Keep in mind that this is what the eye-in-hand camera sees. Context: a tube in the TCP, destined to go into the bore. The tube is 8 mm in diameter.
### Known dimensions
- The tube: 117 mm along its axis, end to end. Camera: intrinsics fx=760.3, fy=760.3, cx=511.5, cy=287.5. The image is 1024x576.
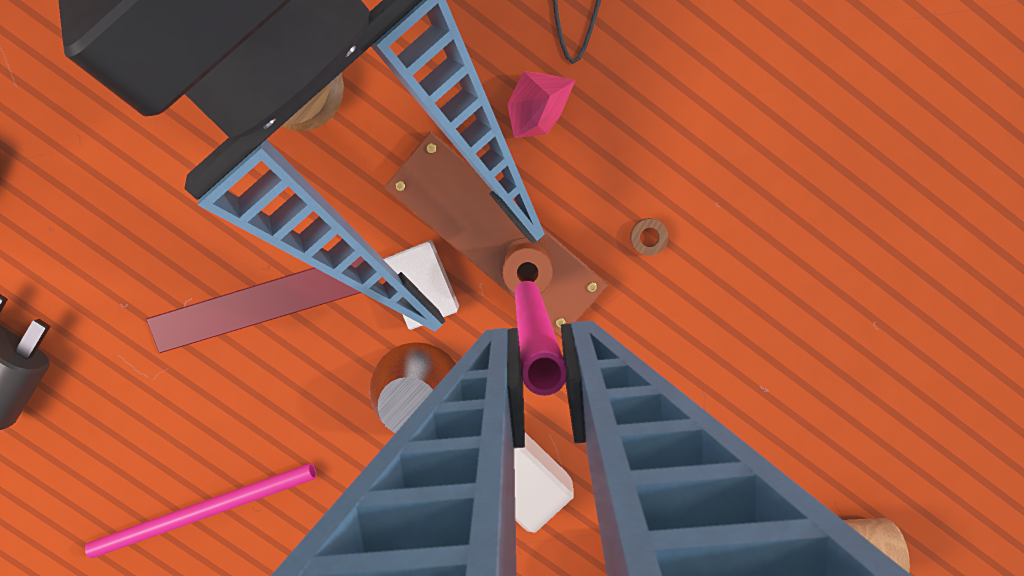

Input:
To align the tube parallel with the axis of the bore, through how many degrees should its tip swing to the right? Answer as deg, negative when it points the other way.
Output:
1
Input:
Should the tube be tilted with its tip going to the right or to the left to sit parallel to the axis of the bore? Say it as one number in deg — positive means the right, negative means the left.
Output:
1
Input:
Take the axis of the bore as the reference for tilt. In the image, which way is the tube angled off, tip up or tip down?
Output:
Tip down
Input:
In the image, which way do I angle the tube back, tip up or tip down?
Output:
Tip up
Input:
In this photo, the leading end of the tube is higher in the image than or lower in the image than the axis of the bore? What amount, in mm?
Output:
2.6 mm higher
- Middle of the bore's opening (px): (527, 272)
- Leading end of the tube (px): (527, 292)
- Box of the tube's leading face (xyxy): [514, 280, 539, 304]
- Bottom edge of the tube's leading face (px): (526, 304)
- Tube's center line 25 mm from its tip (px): (529, 303)
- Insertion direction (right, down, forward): [0.02, -0.16, 0.99]
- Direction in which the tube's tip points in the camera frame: [-0.01, -0.11, 0.99]
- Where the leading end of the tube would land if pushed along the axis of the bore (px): (526, 266)
